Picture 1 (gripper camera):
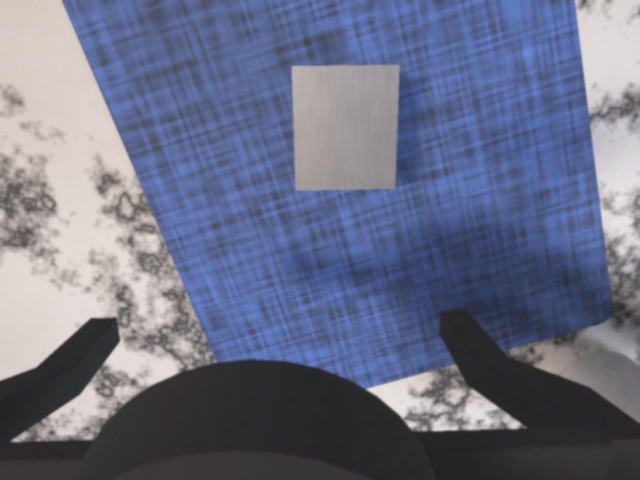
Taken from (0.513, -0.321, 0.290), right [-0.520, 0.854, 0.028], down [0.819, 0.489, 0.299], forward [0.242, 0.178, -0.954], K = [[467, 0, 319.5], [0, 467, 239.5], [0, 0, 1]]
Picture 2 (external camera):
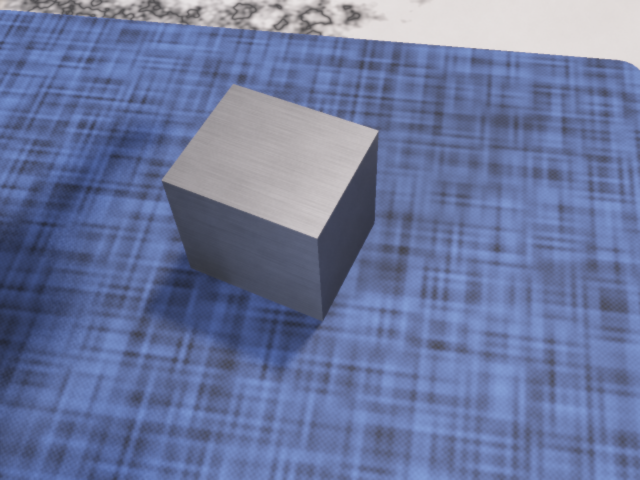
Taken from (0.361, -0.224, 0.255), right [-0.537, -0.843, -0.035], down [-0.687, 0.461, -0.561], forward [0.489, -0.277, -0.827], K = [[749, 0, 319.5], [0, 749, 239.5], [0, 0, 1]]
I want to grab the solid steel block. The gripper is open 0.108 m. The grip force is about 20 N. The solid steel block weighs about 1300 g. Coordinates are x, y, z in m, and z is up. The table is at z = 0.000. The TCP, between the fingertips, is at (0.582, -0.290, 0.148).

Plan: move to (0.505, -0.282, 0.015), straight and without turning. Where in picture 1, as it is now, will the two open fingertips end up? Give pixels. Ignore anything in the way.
(276, 118) and (465, 116)

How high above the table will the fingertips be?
0.015 m

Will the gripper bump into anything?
No.
